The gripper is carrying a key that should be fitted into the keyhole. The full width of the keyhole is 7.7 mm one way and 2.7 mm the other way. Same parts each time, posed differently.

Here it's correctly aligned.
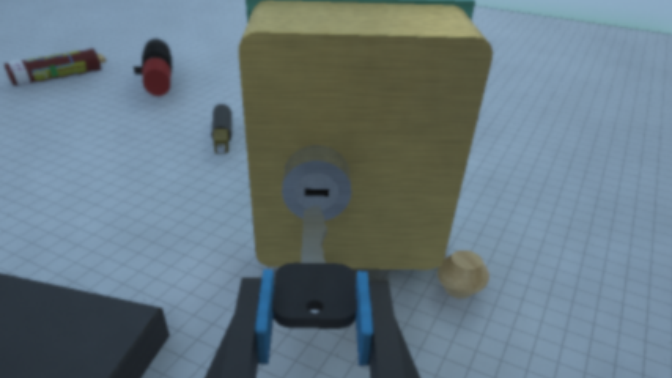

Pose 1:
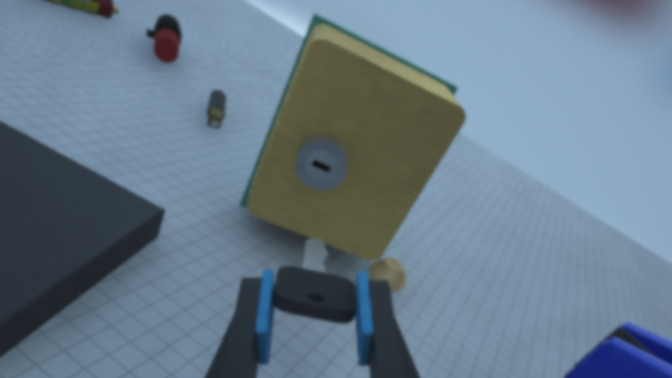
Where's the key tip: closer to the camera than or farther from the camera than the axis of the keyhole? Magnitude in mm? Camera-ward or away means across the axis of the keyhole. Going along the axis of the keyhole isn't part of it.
closer, 1.7 mm

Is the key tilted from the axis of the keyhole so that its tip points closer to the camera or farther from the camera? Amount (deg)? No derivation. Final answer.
farther, 12 degrees

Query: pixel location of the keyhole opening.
(321, 165)

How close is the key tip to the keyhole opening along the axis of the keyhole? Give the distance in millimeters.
64.1 mm

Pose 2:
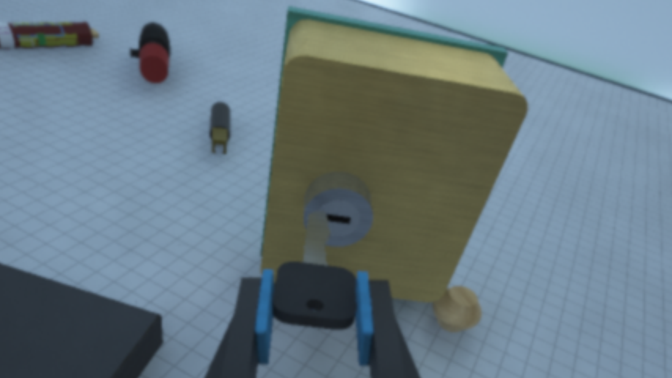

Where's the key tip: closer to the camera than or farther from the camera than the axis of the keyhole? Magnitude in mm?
closer, 4.4 mm

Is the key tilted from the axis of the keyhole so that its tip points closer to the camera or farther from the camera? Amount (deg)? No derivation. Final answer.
farther, 3 degrees

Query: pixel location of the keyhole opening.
(338, 218)

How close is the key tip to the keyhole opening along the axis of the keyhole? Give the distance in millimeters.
3.8 mm

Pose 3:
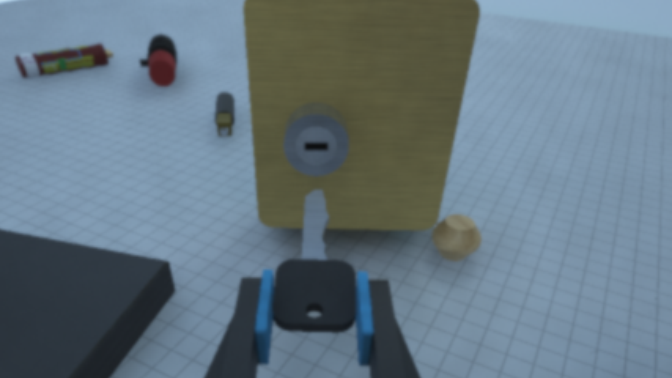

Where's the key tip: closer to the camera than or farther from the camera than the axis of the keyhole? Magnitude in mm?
farther, 1.4 mm

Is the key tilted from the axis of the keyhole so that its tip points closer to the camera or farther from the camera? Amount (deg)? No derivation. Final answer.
closer, 11 degrees

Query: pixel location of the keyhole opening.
(316, 146)

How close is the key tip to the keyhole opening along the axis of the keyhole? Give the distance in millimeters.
27.8 mm

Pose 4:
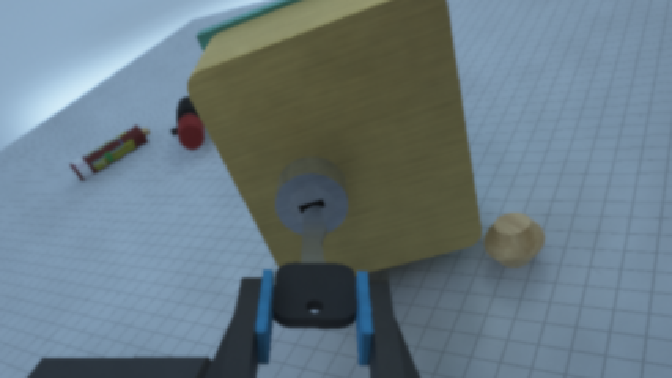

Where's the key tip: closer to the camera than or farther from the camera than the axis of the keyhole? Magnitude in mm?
farther, 0.9 mm

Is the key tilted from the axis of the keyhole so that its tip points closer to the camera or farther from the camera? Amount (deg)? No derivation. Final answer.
0 degrees

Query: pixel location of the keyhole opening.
(311, 206)

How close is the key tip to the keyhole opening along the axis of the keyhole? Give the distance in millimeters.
0.1 mm

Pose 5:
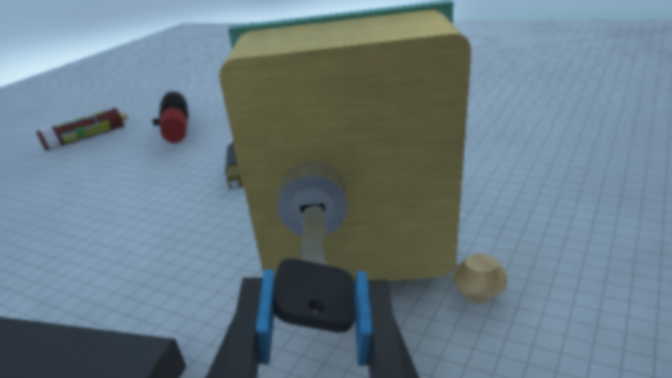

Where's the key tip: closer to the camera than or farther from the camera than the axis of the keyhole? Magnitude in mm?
closer, 3.1 mm

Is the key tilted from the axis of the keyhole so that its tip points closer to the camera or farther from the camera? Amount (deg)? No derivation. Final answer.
closer, 4 degrees

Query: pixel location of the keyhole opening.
(312, 208)

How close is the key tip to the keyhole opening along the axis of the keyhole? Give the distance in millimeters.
6.1 mm

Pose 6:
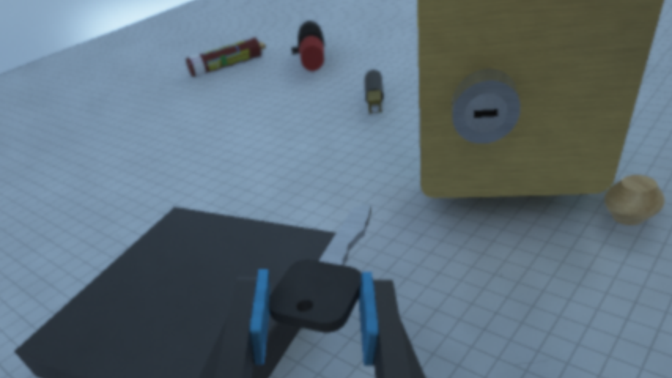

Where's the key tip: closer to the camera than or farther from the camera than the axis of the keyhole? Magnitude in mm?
farther, 7.1 mm

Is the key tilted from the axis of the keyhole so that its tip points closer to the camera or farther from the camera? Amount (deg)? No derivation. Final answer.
closer, 1 degree

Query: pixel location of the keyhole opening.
(485, 113)

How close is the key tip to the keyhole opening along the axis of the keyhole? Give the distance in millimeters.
45.7 mm

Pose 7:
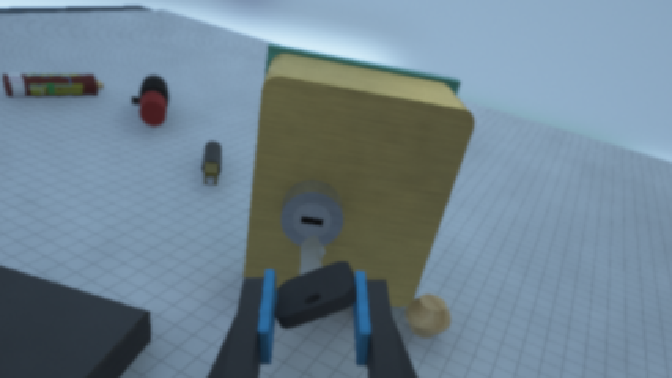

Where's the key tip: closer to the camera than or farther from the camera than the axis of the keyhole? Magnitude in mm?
closer, 4.5 mm

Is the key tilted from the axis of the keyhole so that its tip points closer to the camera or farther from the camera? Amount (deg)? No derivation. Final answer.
farther, 9 degrees

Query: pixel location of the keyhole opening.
(312, 221)

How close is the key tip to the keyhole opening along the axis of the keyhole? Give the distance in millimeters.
20.1 mm
